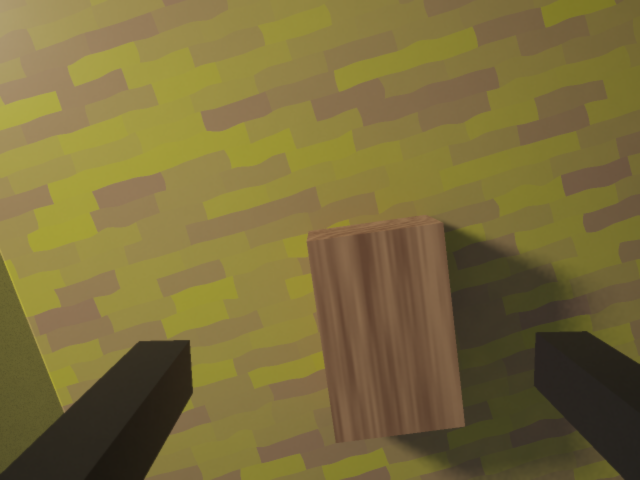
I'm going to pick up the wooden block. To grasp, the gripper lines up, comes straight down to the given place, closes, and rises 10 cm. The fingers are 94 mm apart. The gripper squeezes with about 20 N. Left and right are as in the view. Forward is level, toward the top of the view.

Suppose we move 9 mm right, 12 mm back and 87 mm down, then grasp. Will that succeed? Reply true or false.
true

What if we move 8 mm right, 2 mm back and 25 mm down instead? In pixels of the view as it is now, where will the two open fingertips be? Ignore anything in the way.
[236, 341] and [524, 335]

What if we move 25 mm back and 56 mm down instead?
[230, 369] and [470, 364]
